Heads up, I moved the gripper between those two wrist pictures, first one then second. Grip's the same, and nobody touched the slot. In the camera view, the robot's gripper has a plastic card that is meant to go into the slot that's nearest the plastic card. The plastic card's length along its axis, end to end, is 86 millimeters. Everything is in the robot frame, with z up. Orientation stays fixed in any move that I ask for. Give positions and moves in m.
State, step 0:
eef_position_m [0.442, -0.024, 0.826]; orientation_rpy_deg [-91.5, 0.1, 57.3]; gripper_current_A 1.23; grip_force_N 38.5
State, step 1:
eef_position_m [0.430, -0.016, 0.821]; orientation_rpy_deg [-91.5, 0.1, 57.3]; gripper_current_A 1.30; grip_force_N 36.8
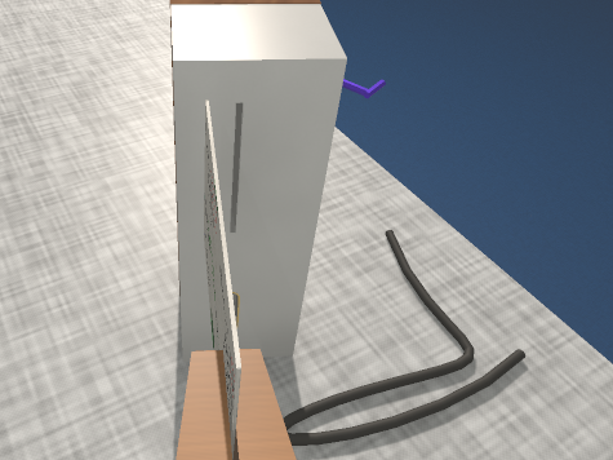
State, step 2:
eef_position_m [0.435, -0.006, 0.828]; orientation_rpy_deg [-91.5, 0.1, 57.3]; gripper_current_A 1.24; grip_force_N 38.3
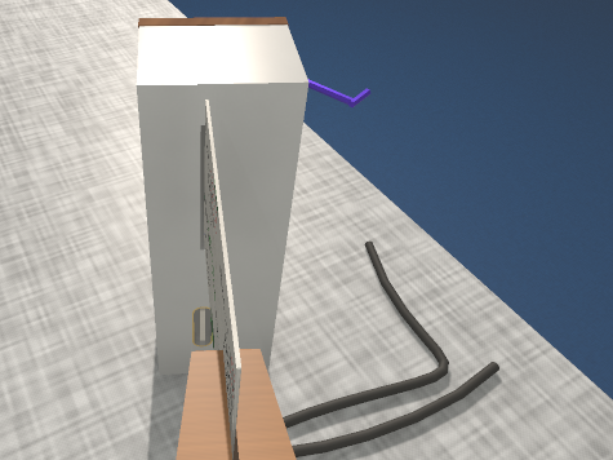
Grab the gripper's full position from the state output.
[0.435, -0.006, 0.828]
